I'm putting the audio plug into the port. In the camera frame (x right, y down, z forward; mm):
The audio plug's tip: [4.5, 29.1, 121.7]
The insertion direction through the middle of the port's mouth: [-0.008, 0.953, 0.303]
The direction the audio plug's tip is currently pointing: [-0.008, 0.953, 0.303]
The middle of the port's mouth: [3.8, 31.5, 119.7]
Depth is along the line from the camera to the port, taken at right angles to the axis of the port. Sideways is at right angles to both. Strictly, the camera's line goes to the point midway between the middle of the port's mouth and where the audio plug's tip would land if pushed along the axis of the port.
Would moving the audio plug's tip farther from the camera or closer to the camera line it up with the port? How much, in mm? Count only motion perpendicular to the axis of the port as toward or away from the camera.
2.7 mm closer
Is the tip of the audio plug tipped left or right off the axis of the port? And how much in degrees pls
0°
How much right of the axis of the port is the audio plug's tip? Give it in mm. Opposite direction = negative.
0.5
